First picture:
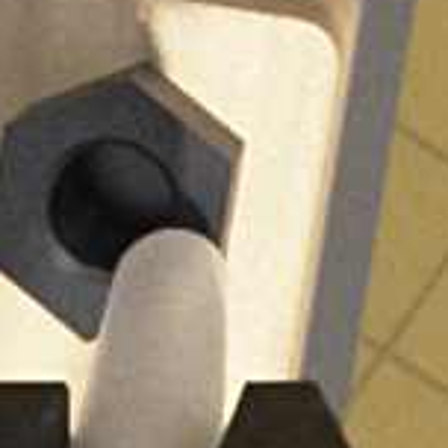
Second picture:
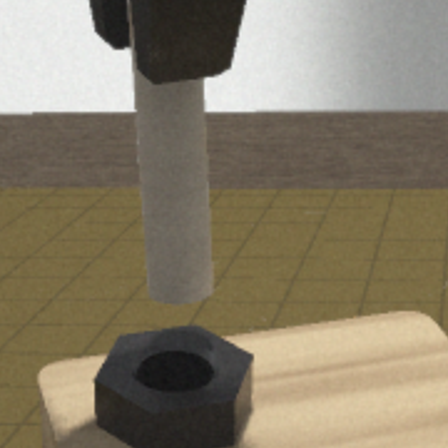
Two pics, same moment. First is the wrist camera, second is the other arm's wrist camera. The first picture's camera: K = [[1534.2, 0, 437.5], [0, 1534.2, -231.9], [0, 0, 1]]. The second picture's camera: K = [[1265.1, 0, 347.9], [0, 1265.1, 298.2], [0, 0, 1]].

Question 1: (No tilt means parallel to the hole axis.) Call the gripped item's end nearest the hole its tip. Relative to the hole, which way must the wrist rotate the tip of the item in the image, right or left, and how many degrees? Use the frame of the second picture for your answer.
Left, 3 degrees
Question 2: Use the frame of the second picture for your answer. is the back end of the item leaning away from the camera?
yes
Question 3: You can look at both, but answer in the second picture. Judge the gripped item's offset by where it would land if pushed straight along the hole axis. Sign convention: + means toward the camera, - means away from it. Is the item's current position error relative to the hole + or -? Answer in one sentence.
The error is -.
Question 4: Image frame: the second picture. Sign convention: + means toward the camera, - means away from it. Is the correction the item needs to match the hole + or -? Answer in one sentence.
The correction is +.
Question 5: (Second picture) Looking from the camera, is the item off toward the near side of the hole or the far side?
Far side
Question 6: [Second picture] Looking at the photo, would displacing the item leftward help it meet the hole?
Yes
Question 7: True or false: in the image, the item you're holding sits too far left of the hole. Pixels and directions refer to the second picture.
False
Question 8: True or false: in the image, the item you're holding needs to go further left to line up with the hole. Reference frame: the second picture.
True
